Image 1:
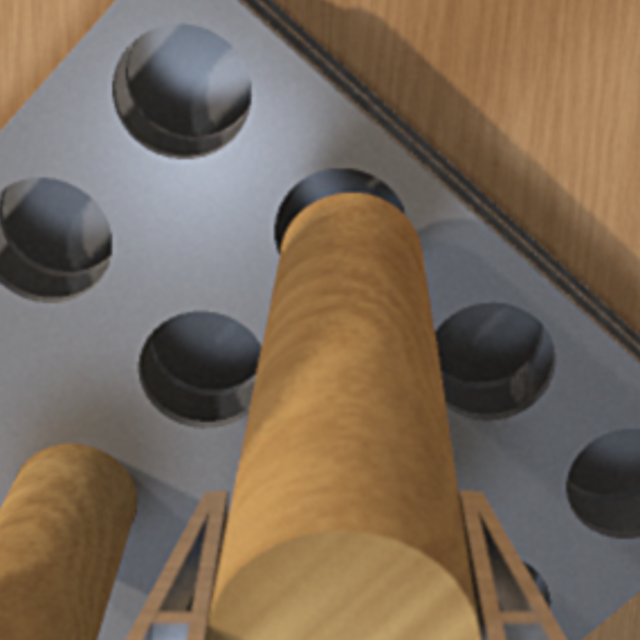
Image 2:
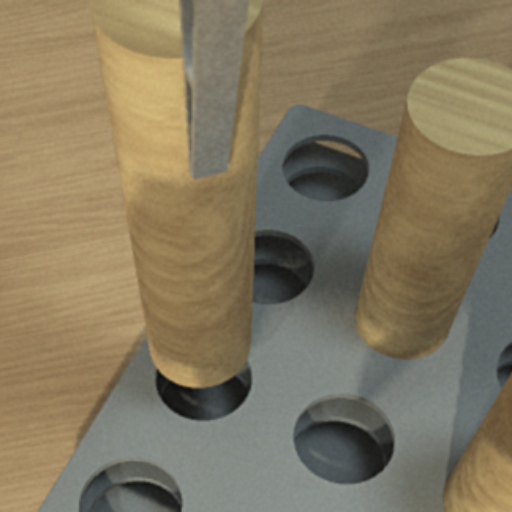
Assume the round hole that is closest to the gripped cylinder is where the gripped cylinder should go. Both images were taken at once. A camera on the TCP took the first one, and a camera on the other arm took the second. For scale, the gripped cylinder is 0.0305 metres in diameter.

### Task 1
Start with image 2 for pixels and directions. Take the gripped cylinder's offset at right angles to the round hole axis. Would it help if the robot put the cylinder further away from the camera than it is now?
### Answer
No
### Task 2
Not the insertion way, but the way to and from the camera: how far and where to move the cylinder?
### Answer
2.1 mm closer to the camera
